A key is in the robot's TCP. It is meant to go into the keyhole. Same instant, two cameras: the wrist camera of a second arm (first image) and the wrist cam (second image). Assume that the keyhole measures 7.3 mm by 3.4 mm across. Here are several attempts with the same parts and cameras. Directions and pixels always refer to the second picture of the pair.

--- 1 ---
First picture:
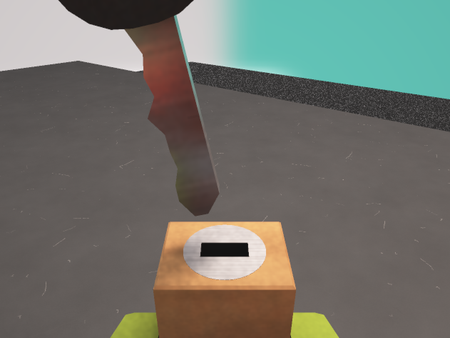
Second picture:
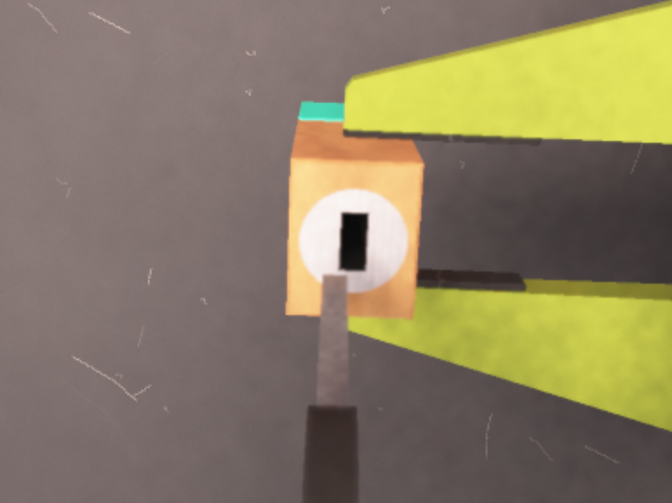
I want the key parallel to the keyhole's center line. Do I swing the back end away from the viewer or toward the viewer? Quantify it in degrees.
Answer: 12.0 degrees toward
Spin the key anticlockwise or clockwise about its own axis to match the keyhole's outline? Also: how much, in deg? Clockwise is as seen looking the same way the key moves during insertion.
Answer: 1.4 degrees clockwise
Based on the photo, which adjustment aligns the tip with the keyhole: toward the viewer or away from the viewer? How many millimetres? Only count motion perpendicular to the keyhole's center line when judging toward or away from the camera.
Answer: 3.2 mm toward
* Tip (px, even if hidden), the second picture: (334, 285)
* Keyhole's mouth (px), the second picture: (353, 241)

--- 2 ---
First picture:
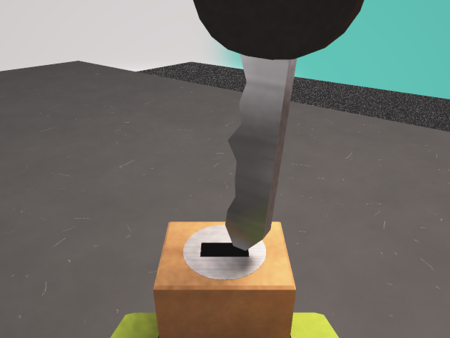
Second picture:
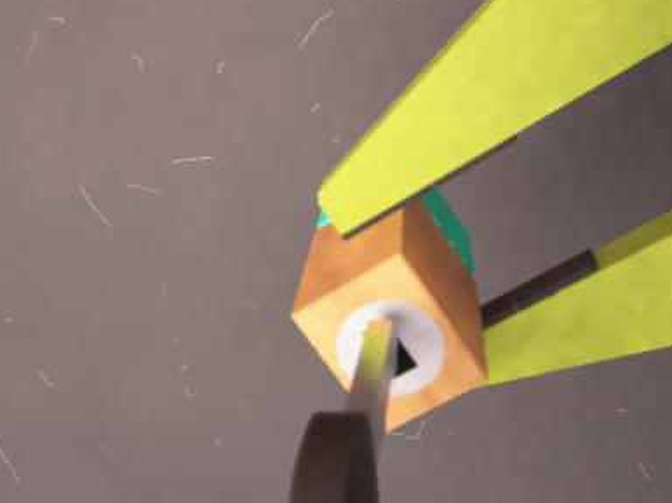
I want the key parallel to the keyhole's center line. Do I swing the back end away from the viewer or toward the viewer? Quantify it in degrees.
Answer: 2.4 degrees away
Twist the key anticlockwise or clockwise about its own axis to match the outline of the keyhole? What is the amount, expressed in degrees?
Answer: 28.8 degrees anticlockwise
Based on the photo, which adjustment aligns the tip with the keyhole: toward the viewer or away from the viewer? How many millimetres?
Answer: 2.9 mm away
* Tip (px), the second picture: (384, 335)
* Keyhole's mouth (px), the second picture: (390, 349)

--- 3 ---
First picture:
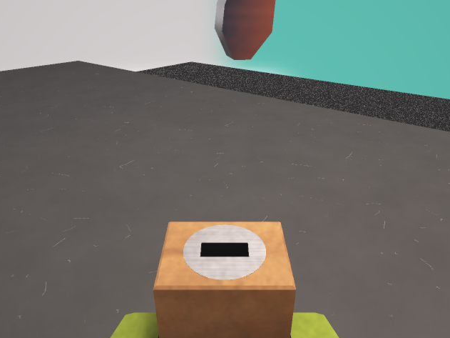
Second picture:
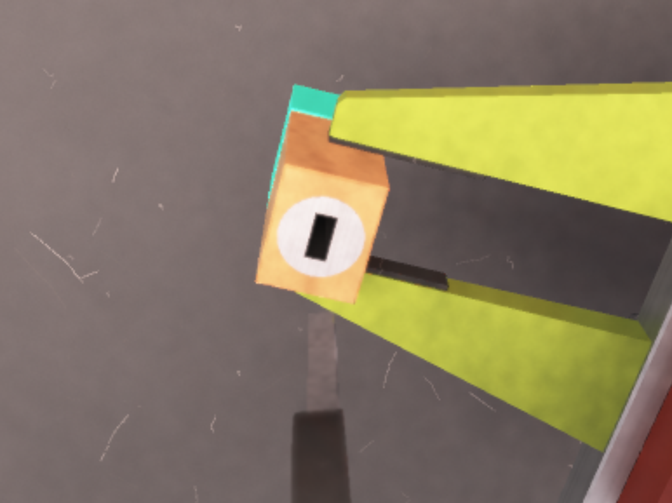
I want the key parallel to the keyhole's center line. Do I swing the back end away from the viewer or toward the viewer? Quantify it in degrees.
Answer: 3.0 degrees away
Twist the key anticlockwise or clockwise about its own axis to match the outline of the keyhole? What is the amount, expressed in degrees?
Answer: 18.5 degrees clockwise
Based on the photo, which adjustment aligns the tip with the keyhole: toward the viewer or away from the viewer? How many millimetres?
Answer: 1.5 mm away
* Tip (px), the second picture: (322, 327)
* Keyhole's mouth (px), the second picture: (320, 237)

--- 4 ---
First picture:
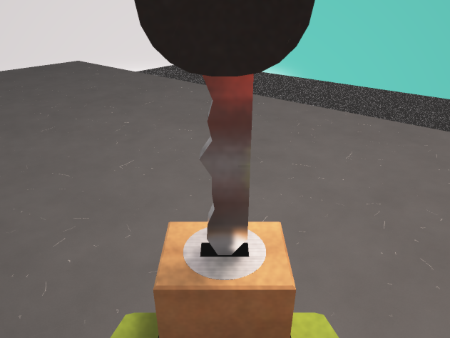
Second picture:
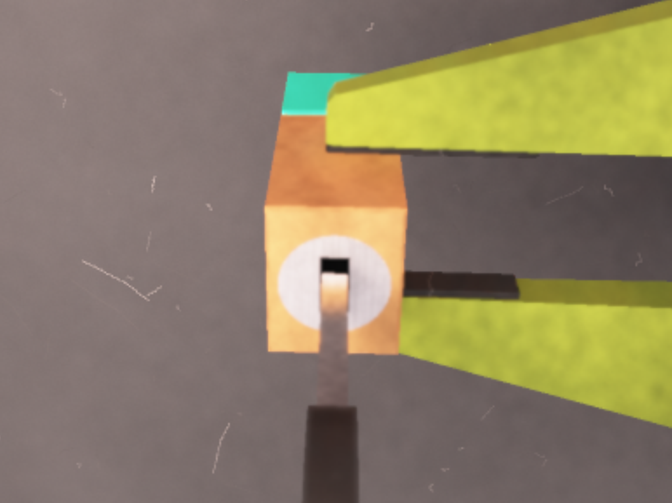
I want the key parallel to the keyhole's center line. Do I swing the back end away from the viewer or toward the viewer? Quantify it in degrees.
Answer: 0.0 degrees
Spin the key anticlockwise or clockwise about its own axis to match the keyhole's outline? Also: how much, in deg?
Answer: 0.0 degrees
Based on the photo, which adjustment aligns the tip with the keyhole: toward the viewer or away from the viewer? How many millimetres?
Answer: 0.0 mm
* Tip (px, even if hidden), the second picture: (334, 285)
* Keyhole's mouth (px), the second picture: (334, 285)
